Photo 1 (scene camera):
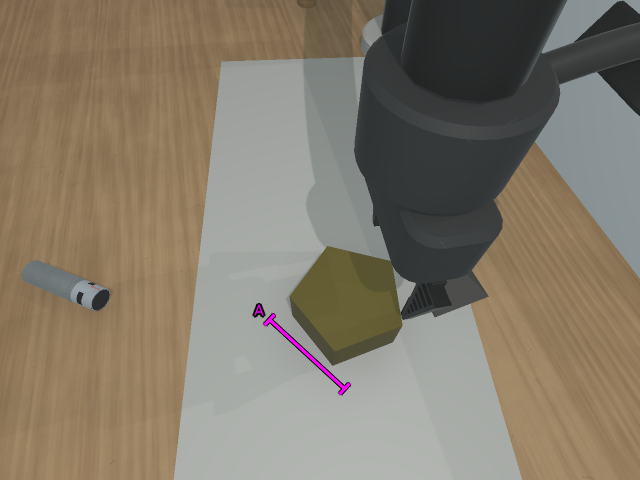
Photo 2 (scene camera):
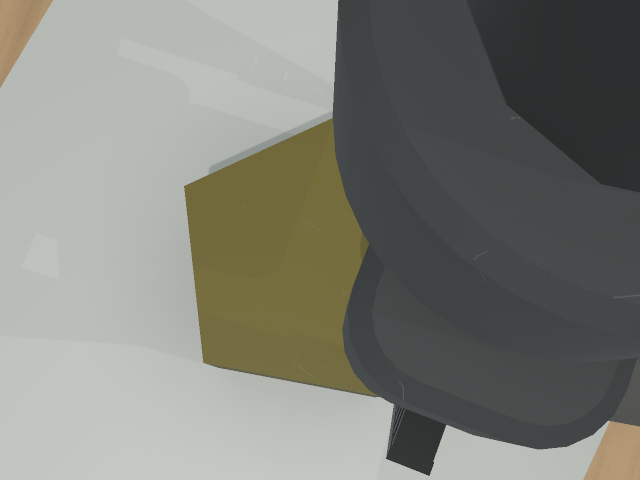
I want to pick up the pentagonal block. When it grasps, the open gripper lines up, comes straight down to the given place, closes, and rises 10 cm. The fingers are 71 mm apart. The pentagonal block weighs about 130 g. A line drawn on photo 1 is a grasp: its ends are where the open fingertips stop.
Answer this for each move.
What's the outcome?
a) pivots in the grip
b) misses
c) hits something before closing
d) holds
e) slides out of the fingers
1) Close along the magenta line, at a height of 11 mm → b
